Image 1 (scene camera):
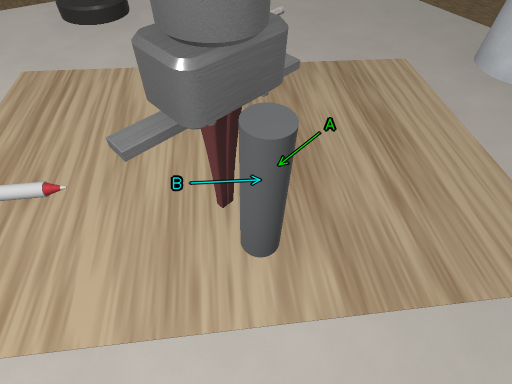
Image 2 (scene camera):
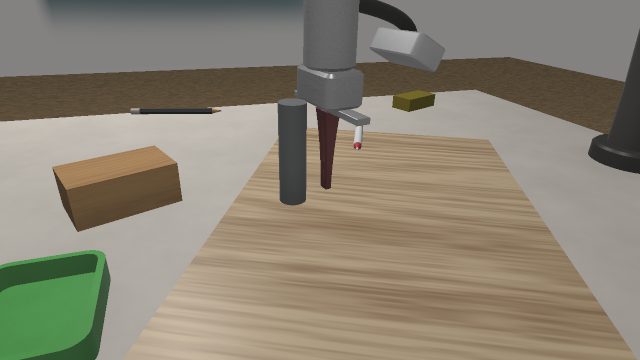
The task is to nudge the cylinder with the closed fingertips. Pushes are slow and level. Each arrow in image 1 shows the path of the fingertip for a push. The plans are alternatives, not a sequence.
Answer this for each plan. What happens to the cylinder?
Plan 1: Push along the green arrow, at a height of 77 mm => It starts to tip over.
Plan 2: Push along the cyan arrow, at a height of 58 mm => It starts to tip over.
